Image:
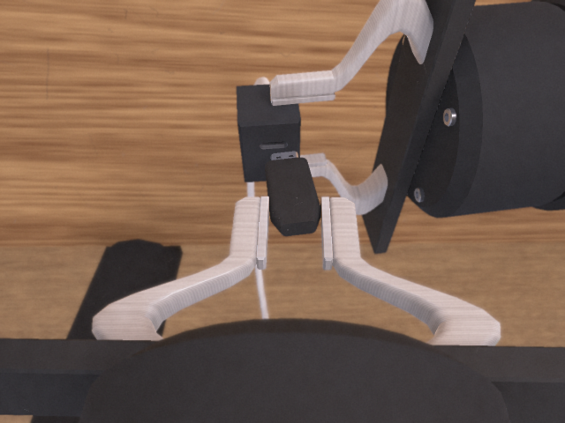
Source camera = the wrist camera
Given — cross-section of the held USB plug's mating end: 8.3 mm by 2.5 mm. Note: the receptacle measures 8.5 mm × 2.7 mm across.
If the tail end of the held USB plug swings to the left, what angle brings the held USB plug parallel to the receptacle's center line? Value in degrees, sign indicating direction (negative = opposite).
2
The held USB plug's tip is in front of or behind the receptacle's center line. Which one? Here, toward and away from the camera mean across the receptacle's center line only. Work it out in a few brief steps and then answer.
Tip at (284, 155), receptacle at (273, 145)
Gap along the axis ≈ 2.9 mm
Pushed straight in, it lands at (283, 148)
Its miss has a component of 4.5 px away from the viewer
Scale that way ≈ 2.35 px/mm
Offset = 4.5 / 2.35 = 1.9 mm
Final answer: Behind
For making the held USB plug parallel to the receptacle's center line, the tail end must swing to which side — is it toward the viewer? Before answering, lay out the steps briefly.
Tip at (284, 155)
30 mm back along its center line: (294, 208)
If it were straight, that would be at (293, 237)
The difference has a component of 22.8 px toward the viewer
At about 2.27 px/mm, that's 22.8 / 2.27 = 10.0 mm
Its tail end leans asin(10.0 / 30) = 19° that way, so its tip points away from the viewer
Final answer: No
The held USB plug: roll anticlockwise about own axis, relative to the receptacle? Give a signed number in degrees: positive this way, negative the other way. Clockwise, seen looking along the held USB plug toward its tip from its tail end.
3
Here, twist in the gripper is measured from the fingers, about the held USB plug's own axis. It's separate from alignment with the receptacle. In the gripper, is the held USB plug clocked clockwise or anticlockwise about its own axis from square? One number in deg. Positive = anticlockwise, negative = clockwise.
4
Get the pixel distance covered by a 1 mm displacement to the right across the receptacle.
3.3
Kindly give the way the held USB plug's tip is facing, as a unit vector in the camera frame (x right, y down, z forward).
[-0.08, -0.54, 0.84]
